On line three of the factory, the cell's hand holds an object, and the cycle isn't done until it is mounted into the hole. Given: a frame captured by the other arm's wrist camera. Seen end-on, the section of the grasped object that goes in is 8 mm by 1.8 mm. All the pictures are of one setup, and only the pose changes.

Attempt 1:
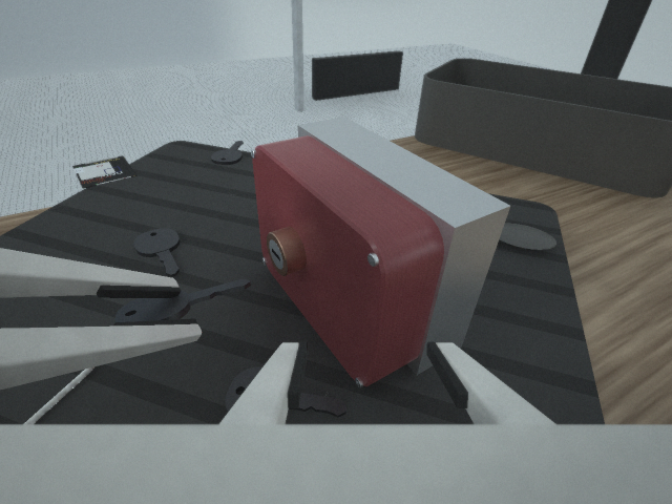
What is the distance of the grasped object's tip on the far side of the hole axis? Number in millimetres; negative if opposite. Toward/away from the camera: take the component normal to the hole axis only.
-7.2

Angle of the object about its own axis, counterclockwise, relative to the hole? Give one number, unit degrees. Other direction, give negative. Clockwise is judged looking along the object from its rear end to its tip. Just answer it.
17.8

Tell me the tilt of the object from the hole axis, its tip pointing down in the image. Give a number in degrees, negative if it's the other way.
3.9

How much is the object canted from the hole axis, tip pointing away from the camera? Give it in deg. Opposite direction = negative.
-5.3

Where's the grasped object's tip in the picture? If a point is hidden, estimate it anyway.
[249, 282]

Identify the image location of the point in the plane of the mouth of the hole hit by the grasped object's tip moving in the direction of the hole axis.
[286, 269]

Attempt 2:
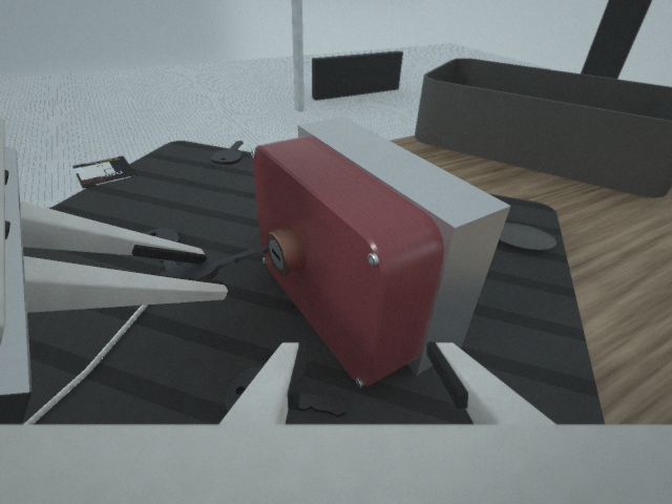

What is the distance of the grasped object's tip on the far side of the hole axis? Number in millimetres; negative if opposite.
4.4

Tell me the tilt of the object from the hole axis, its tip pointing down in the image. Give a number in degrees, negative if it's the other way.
0.0

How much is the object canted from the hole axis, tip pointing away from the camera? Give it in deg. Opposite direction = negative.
0.0

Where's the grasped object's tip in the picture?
[267, 248]

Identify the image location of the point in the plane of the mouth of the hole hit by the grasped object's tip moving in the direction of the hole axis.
[270, 247]

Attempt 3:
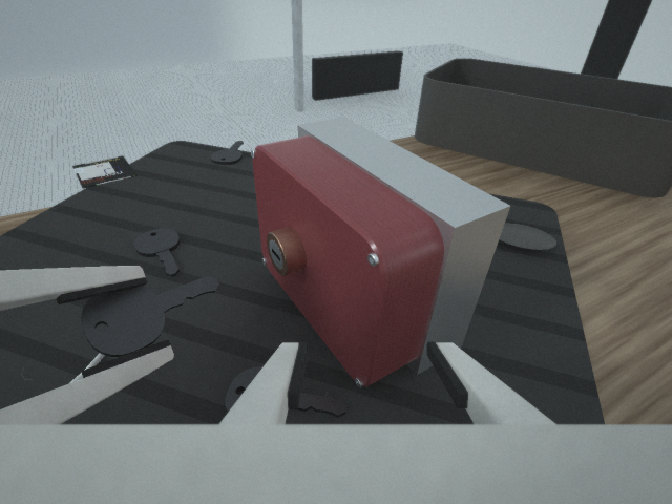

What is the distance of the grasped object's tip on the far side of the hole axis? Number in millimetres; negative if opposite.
2.2

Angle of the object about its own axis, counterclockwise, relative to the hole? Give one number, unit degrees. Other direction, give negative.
-30.5

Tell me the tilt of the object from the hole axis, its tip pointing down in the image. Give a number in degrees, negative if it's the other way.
-2.0

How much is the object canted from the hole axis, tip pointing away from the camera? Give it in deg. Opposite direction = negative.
10.2

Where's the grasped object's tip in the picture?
[217, 282]

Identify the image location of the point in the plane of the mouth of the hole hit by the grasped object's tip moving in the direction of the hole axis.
[276, 261]

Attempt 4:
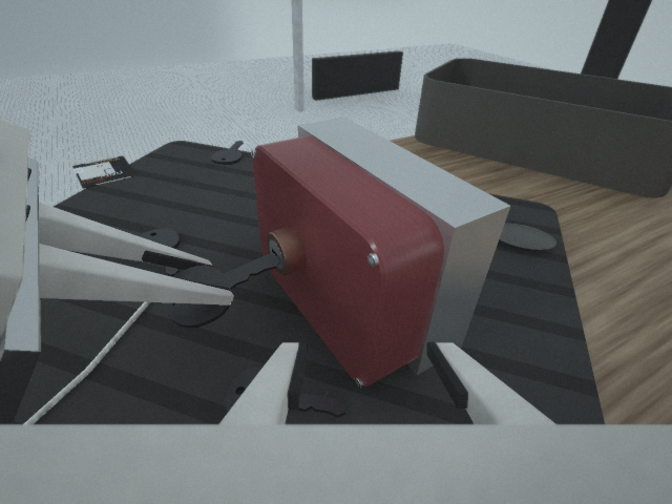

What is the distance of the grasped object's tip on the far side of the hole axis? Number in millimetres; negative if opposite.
-2.8

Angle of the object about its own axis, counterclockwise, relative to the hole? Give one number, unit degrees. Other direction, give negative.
-18.6

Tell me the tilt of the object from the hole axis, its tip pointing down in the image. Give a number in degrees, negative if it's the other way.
-4.9

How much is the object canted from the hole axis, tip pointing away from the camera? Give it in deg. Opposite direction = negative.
-4.4

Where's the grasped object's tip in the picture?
[279, 258]

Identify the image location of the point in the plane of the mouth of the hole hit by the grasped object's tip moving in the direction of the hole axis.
[279, 258]

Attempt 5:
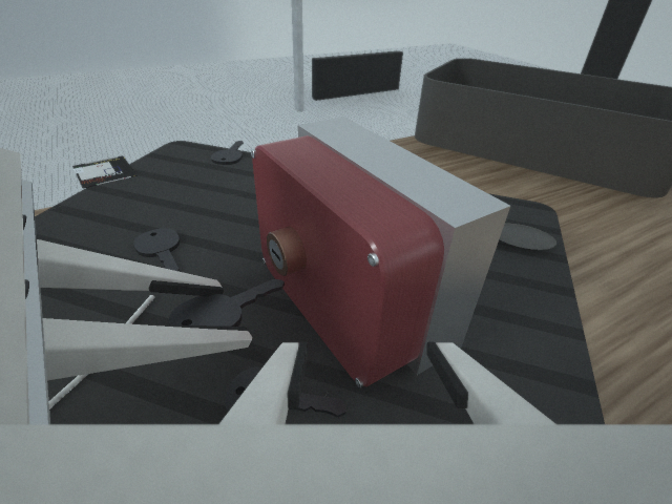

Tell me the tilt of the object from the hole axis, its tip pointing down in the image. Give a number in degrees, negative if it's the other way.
-2.8

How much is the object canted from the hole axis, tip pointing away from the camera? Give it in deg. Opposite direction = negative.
10.9

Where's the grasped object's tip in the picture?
[282, 282]

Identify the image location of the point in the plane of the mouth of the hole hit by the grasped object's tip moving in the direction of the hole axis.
[284, 281]

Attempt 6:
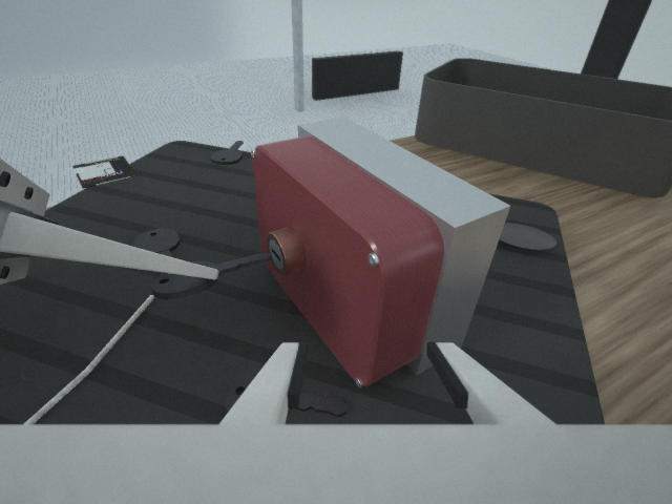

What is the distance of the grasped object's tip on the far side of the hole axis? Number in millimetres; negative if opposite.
0.1

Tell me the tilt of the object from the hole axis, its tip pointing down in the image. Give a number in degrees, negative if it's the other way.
4.0

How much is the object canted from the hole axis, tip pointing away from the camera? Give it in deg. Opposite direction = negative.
-5.4

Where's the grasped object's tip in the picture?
[271, 256]

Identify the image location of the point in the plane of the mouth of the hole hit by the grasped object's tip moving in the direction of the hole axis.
[275, 254]

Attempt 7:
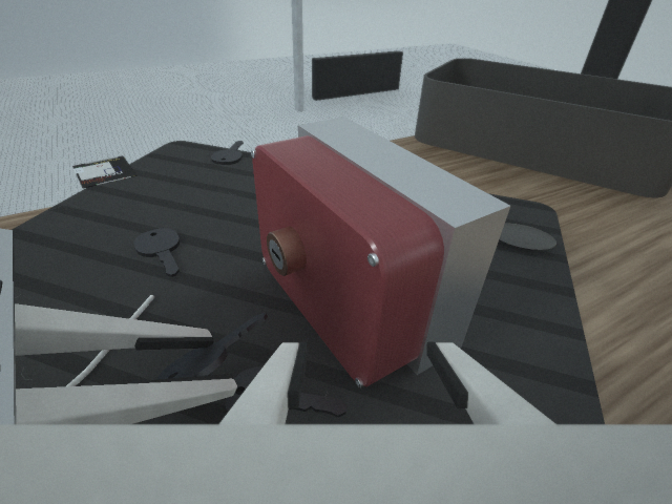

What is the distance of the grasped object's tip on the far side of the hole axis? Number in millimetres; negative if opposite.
6.1

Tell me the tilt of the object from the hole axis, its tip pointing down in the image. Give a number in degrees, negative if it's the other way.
-11.0

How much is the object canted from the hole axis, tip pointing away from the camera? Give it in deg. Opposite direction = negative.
12.9

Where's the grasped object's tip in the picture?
[265, 314]

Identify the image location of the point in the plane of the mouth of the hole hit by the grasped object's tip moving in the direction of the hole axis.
[290, 304]
